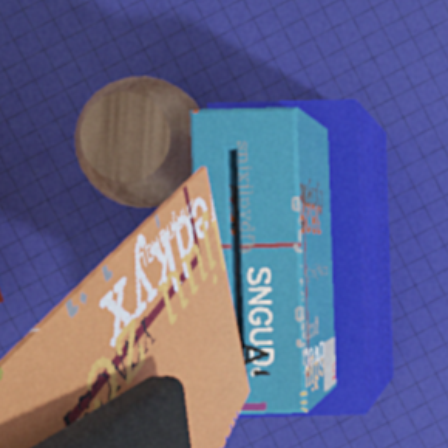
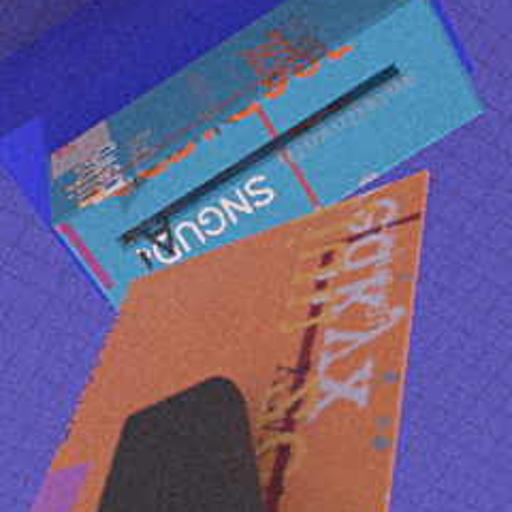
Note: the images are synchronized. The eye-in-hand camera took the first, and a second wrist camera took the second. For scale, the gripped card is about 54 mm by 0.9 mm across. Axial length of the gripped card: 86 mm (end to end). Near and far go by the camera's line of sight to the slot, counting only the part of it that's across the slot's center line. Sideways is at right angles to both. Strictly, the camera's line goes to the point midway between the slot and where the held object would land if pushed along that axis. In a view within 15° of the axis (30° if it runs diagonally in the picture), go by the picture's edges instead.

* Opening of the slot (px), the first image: [235, 265]
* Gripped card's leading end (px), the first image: [227, 286]
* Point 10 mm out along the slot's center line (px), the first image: [220, 266]
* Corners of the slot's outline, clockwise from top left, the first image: [226, 149], [235, 149], [244, 379], [234, 379]
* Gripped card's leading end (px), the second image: [269, 230]
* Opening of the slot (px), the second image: [257, 157]
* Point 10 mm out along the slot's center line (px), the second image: [269, 177]
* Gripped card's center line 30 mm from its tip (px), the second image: [232, 353]
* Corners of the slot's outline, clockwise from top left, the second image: [120, 237], [394, 63], [400, 74], [126, 246]
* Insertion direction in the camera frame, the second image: [-0.10, -0.44, 0.89]
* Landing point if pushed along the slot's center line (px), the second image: [247, 189]
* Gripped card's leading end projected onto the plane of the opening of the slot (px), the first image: [253, 282]
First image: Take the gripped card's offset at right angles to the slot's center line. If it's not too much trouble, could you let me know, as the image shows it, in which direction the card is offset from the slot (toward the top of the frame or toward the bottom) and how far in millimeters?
Toward the bottom of the frame, 4.6 mm
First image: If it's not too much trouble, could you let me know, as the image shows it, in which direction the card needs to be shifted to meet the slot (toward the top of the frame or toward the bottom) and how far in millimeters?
Toward the top of the frame, 4.6 mm
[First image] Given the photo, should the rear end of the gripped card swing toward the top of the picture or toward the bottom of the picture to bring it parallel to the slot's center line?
Up
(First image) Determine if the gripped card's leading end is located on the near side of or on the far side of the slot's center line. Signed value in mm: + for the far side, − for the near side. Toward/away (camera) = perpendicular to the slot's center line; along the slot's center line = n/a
-3.8
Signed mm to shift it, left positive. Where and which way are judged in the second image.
-4.1 mm
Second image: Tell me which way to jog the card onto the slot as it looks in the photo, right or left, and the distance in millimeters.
Right, 4.1 millimeters
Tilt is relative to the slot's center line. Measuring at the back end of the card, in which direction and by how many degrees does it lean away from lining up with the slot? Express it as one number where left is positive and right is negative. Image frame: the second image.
+24.3°
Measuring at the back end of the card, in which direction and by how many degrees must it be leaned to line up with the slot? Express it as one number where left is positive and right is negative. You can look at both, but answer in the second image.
-24.3°
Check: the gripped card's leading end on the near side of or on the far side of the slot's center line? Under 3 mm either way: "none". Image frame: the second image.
Far side
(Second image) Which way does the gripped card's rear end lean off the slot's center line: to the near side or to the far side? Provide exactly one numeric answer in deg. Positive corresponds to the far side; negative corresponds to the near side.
1.1
